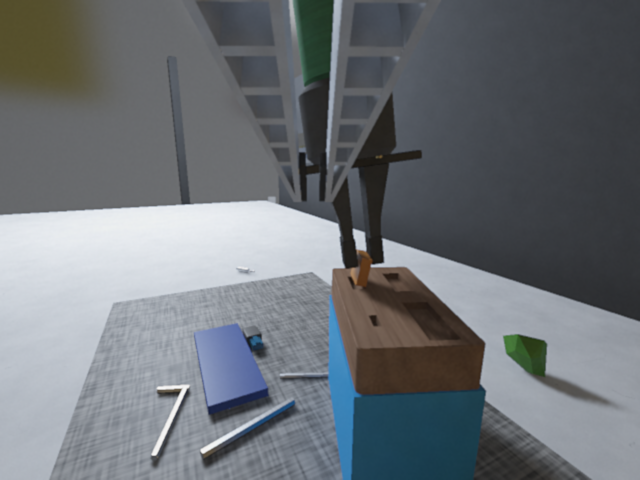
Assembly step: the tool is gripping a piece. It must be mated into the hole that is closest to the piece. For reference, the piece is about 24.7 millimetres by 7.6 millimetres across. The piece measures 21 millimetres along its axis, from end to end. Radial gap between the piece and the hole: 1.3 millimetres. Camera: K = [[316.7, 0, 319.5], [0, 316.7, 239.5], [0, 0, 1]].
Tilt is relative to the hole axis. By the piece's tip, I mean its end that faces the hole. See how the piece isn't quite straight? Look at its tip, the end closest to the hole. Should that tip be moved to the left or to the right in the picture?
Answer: Right
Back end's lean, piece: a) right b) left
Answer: a
